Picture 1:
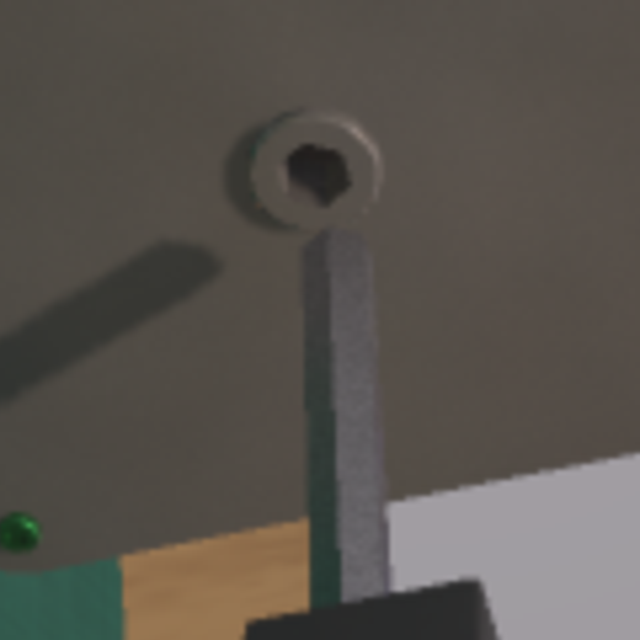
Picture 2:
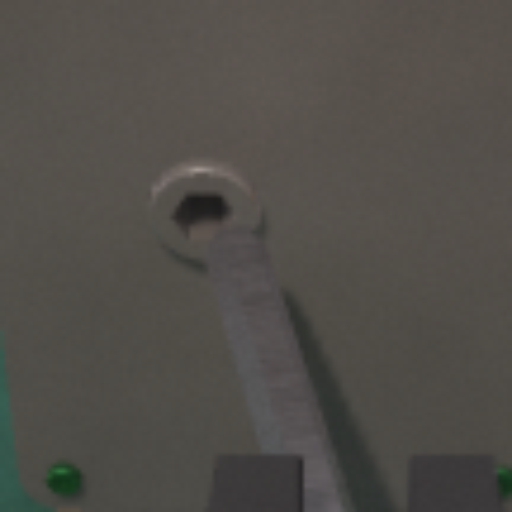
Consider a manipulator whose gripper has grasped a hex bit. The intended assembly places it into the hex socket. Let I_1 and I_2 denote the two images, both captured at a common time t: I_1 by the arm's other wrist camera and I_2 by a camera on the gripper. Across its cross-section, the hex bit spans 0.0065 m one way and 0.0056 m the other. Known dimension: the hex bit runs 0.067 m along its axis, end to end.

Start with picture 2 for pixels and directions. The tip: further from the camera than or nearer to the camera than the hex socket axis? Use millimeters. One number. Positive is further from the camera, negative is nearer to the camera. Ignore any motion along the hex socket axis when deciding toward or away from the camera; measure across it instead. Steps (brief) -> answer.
Picture 2: tip at (233, 247), hex socket at (204, 217)
Picture 1: tip at (336, 249), hex socket at (314, 176)
Let g be the gap along the axis, d the offset away from picture 2's camera, and s the offset to the right in picture 2
s ≈ 3.4 mm
In picture 2 it looks 2.7 mm out along the axis: 0.57 g + 0.82 d - 0.01 s = 2.7
In picture 1 it looks 2.4 mm across the axis (right is positive): -0.98 d + 0.2 s = 2.4
Solving: g = 7.3 mm, d = -1.8 mm
Answer: -1.8
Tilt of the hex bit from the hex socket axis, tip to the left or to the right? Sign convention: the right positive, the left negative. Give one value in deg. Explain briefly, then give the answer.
Tip at (233, 247)
30 mm back along its center line: (291, 432)
If it were straight, that would be at (217, 437)
The difference has a component of 73.4 px to the right
At about 10.97 px/mm, that's 73.4 / 10.97 = 6.7 mm
Its tail end leans asin(6.7 / 30) = 13° that way, so its tip points to the left
Answer: -13
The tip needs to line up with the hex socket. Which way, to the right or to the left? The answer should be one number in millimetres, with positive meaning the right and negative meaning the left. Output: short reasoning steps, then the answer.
Tip at (233, 247), hex socket at (204, 217)
Gap along the axis ≈ 7.4 mm
Pushed straight in, it lands at (237, 206)
Its miss has a component of 31.6 px to the right
Scale that way ≈ 9.43 px/mm
Offset = 31.6 / 9.43 = 3.4 mm
Answer: -3.4
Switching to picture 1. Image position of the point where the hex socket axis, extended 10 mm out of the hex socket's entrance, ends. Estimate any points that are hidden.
(310, 235)
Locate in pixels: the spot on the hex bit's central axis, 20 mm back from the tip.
(344, 424)
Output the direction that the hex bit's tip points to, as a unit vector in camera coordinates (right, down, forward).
[-0.05, -0.62, 0.78]
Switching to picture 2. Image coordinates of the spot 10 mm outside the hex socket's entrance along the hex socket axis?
(198, 272)
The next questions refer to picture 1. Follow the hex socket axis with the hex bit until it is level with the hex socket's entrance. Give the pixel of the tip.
(338, 205)
